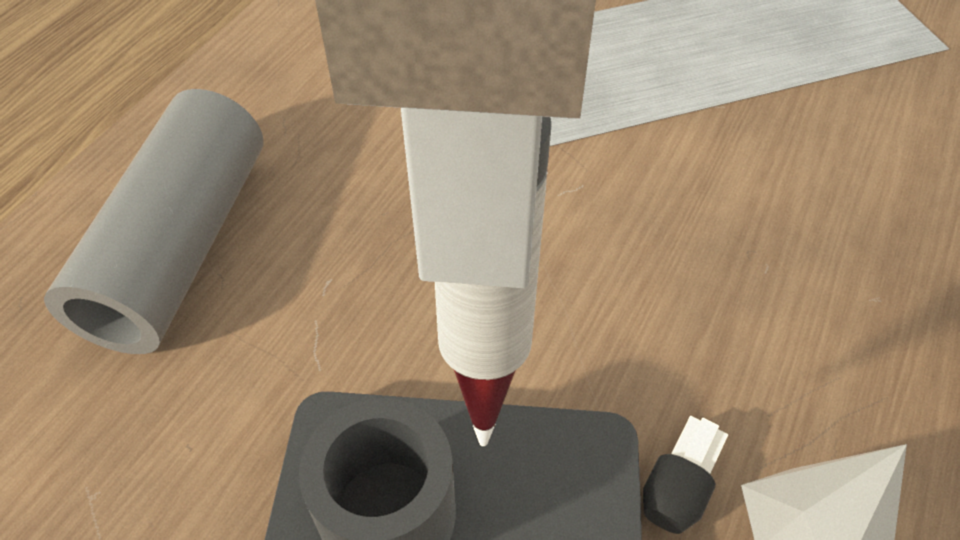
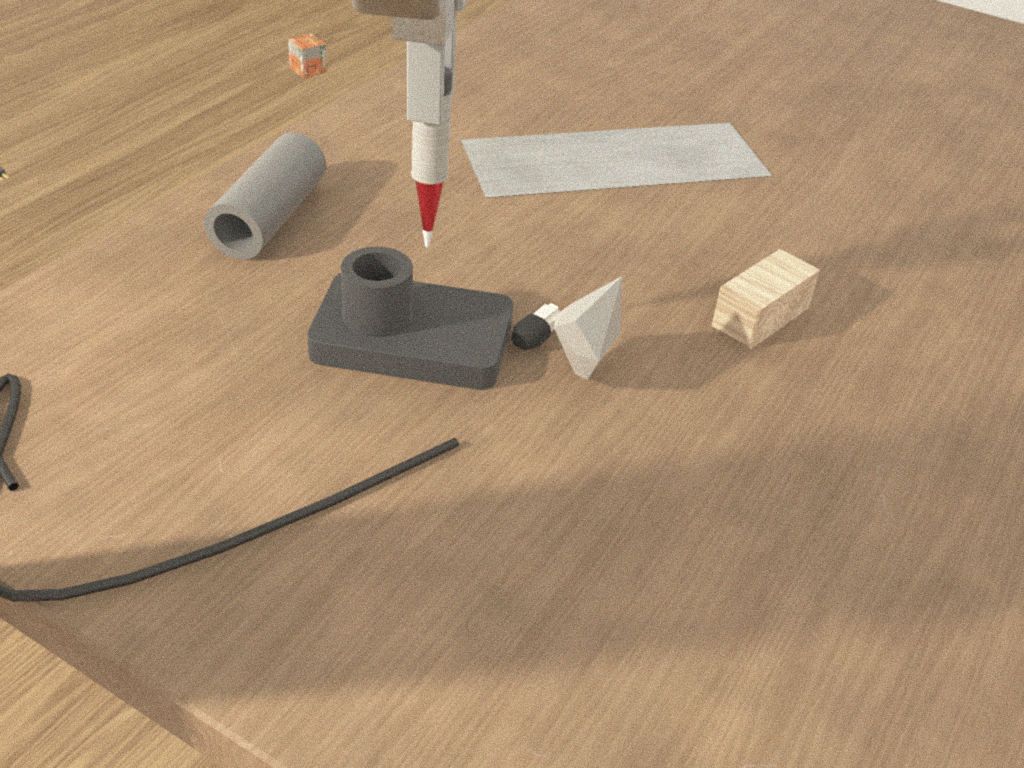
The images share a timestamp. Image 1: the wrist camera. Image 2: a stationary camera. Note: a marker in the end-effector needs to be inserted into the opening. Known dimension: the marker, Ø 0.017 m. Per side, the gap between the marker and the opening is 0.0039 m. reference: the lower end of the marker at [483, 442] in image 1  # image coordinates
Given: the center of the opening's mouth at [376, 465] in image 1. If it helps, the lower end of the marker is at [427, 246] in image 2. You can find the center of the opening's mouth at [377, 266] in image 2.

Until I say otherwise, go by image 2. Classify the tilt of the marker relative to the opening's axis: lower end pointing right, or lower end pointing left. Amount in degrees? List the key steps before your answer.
Lower end at [427, 246]
50 mm back along its center line: [430, 153]
If it were straight, that would be at [429, 155]
The difference has a component of 1.3 px right
At about 2.17 px/mm, that's 1.3 / 2.17 = 0.6 mm
Its tail end leans asin(0.6 / 50) = 1° that way, so its lower end points left
=> left, 1°
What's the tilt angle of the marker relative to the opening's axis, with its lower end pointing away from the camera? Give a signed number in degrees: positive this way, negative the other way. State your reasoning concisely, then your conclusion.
Lower end at [427, 246]
50 mm back along its center line: [430, 153]
If it were straight, that would be at [429, 155]
The difference has a component of 2.8 px away from the camera
At about 1.08 px/mm, that's 2.8 / 1.08 = 2.6 mm
Its tail end leans asin(2.6 / 50) = 3° that way, so its lower end points toward the camera
=> -3
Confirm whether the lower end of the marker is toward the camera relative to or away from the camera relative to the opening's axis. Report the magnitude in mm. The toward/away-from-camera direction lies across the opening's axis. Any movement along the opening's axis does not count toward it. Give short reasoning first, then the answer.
Image 2: lower end at [427, 246], opening at [377, 266]
Image 1: lower end at [483, 442], opening at [376, 465]
Let g be the gap along the axis, d the offset away from image 2's camera, and s the offset to the right in image 2
s ≈ 24.7 mm
In image 2 it looks 9.8 mm out along the axis: 0.82 g + 0.57 d - 0.01 s = 9.8
In image 1 it looks -1.5 mm out along the axis: 0.42 g + 0.9 d - 0.14 s = -1.5
Solving: g = 15.9 mm, d = -5.2 mm
=> toward, 5.2 mm
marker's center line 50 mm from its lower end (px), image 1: [485, 301]
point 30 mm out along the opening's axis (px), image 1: [361, 405]
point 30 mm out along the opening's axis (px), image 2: [376, 215]
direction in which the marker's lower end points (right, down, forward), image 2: [-0.08, 0.80, 0.60]
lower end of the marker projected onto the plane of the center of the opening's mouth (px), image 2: [426, 273]
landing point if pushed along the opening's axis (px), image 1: [483, 472]
